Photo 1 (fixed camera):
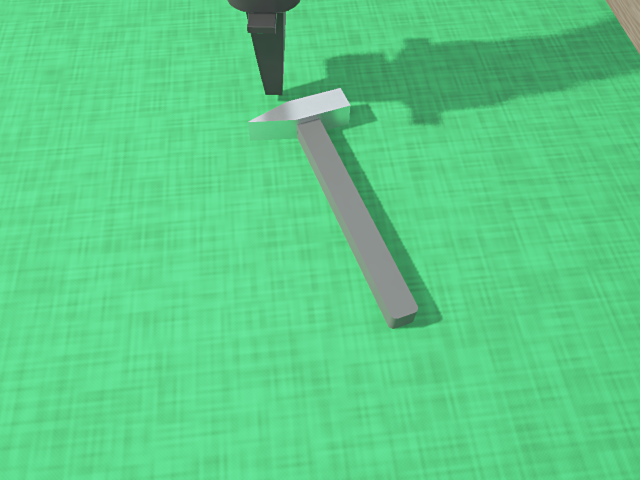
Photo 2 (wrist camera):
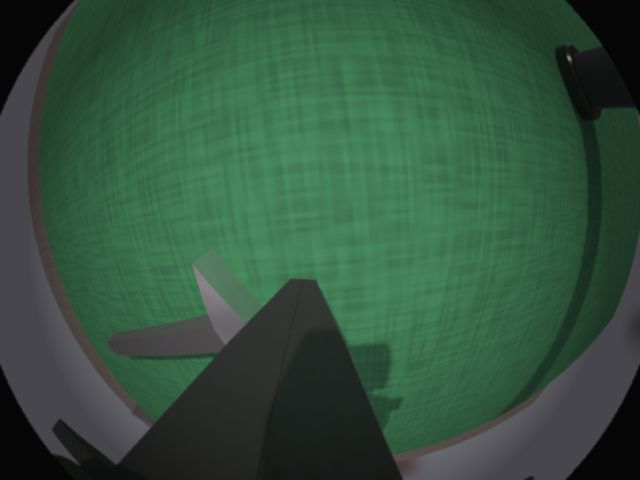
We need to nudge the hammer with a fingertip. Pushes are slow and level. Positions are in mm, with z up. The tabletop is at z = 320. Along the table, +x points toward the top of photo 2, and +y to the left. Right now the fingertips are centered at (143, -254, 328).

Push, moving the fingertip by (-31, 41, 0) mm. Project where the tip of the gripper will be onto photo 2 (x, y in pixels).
(242, 327)

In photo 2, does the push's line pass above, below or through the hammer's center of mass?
Through it

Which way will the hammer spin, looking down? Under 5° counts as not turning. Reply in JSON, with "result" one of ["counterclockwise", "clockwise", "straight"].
{"result": "straight"}

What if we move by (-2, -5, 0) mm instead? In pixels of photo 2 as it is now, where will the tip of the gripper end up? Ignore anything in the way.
(313, 293)
